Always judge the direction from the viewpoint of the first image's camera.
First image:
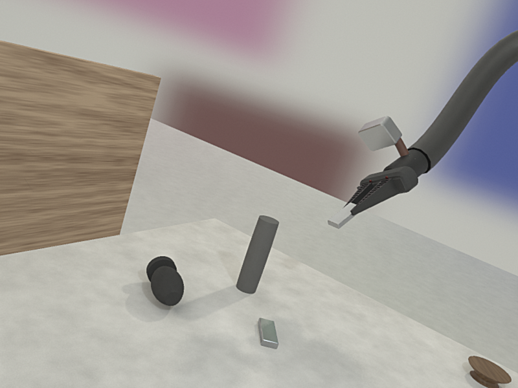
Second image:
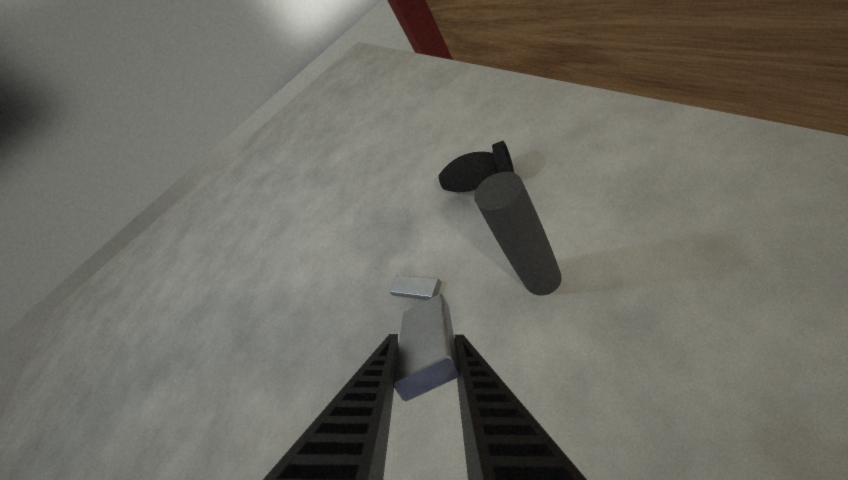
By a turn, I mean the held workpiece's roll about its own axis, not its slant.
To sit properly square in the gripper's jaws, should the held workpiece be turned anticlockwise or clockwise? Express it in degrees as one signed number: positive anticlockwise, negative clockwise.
28
